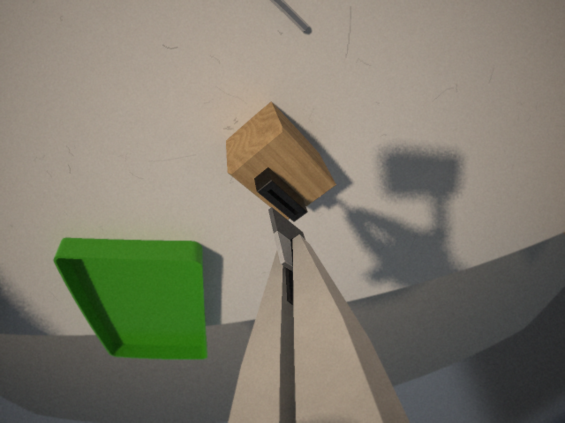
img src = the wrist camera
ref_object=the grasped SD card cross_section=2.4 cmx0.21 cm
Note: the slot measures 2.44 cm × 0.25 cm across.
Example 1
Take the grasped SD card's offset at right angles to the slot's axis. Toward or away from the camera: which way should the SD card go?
Away from the camera

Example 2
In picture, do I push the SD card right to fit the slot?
Yes

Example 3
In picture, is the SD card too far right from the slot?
No
